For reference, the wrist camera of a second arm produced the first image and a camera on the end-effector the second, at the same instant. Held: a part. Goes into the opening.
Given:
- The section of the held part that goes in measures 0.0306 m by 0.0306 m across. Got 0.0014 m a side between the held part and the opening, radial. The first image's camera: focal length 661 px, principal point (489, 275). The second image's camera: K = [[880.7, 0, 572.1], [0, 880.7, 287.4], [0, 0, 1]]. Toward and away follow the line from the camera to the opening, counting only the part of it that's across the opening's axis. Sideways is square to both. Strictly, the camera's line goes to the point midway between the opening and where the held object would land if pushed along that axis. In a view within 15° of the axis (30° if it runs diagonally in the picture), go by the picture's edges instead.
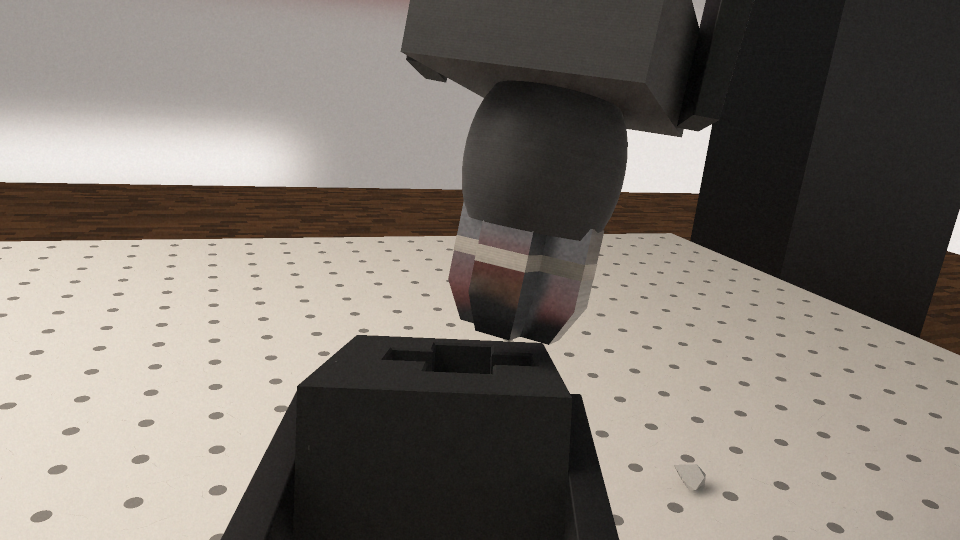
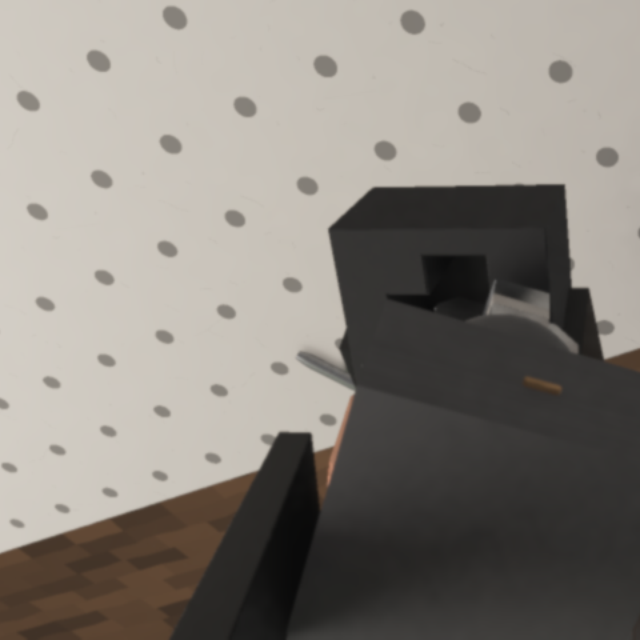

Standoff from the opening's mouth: 6 mm
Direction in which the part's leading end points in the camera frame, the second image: [-0.02, -0.46, 0.89]
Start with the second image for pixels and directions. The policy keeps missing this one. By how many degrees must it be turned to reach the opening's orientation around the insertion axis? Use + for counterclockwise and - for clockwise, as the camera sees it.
22.9°
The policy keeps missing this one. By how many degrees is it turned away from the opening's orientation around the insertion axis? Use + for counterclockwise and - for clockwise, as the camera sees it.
-22.9°
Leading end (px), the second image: (502, 326)
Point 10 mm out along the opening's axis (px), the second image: (451, 344)
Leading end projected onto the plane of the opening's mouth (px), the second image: (507, 313)
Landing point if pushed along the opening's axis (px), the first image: (508, 356)
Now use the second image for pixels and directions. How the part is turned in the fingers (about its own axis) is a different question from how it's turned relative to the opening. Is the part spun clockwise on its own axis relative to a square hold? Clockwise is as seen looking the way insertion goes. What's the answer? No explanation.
Yes
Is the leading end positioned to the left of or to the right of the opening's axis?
Right
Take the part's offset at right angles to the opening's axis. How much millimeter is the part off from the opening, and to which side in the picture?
8 mm to the right
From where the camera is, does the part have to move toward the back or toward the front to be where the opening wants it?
back
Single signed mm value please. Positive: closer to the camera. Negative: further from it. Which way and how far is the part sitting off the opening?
7
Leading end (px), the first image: (509, 329)
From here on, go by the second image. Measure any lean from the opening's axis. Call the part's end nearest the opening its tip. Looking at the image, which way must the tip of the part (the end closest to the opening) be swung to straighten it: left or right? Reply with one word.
right
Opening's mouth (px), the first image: (461, 356)
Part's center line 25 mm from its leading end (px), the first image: (532, 223)
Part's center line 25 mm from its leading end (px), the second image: (496, 390)
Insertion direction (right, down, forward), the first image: [-0.05, 1.00, 0.07]
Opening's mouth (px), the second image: (462, 323)
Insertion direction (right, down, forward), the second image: [0.14, -0.42, 0.90]
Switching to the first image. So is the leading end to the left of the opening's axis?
No
